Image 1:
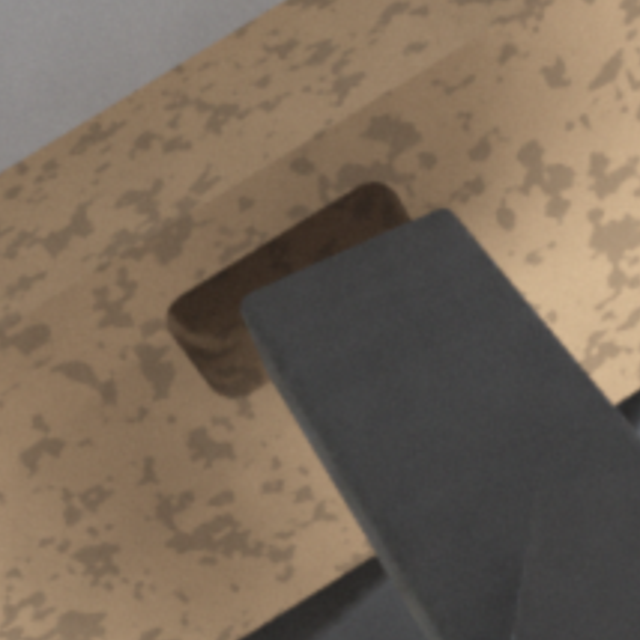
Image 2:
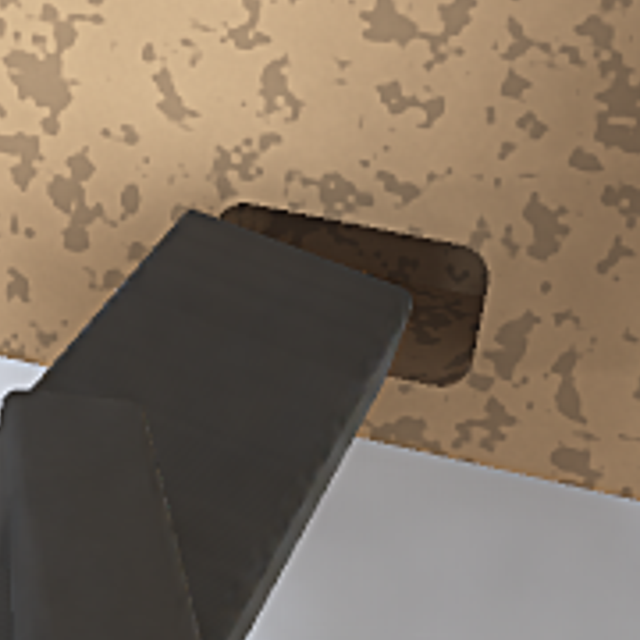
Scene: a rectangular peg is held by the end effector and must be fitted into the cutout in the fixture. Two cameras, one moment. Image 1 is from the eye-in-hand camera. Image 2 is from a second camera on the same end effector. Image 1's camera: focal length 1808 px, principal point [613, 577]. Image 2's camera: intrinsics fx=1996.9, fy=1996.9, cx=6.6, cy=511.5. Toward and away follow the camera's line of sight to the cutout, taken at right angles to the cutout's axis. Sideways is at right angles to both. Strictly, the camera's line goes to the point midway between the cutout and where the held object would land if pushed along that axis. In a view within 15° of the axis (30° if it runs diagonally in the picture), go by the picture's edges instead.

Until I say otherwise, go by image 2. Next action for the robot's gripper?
Twist the rectangular peg 10 degrees anticlockwise, as seen from its rear end. Shift the rectangular peg 4.7 mm to the right. Then slide it straight in.
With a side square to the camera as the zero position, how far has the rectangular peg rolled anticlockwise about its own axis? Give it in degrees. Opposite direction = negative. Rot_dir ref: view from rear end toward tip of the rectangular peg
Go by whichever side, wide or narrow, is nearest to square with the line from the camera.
+15
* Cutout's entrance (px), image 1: [302, 292]
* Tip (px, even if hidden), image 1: [360, 294]
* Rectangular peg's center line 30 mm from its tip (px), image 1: [480, 463]
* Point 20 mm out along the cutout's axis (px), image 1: [371, 403]
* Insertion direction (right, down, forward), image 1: [-0.43, -0.62, 0.66]
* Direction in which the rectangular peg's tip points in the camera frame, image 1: [-0.44, -0.60, 0.67]
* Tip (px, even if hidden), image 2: [282, 300]
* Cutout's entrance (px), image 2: [342, 295]
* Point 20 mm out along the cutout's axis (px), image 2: [290, 382]
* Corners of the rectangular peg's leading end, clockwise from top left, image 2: [188, 209], [412, 293], [376, 390], [159, 306]
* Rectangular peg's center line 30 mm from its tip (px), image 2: [184, 442]
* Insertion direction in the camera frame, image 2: [0.36, -0.46, 0.81]
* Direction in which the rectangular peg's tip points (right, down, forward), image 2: [0.38, -0.47, 0.80]
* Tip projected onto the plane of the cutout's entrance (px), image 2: [294, 281]
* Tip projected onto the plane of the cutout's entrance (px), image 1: [344, 270]
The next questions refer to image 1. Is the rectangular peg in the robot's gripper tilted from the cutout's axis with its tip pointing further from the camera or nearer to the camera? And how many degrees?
Further, 1 degree
